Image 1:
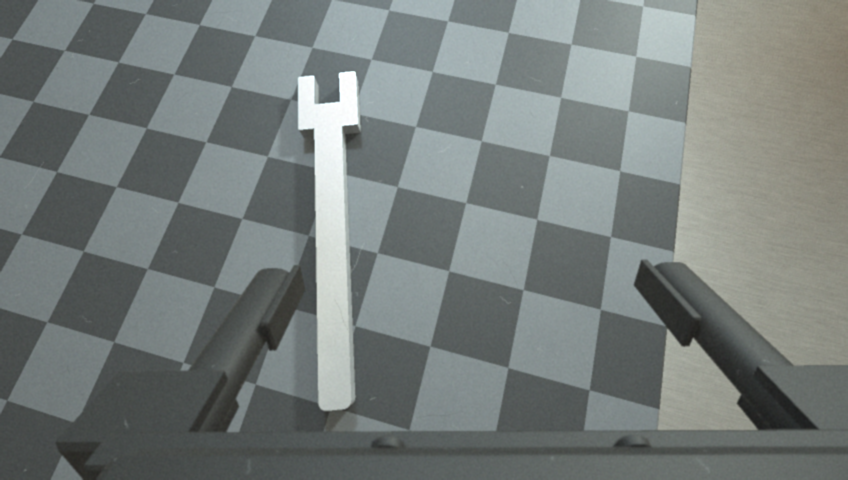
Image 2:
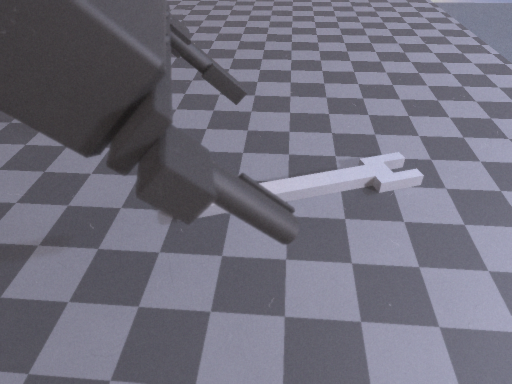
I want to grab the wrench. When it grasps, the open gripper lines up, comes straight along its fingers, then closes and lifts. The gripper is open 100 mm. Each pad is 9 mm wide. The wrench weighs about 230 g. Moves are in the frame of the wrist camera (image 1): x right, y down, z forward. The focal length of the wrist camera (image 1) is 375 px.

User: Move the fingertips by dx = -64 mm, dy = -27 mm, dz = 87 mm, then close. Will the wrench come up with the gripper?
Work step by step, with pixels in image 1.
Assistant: Open fingertips: (236, 211) and (422, 207)
Their height above the table: 10 mm
Way in: clear.
The fingers overlap it by 3 mm from their tips.
Width at the pads: 15 mm
Once gripped, the pads press on it about 5° from head-on.
Weight: about 230 g
Center of mass: (332, 209)
The pads can hold that.
Answer: Yes.
